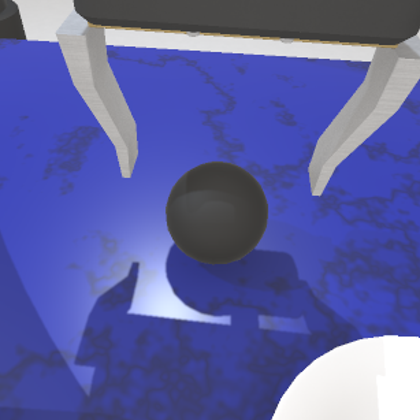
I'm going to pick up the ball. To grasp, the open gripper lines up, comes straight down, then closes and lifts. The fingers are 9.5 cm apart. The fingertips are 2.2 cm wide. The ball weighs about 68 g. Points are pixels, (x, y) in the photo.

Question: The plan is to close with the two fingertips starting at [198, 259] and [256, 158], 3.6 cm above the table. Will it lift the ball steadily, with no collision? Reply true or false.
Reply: true
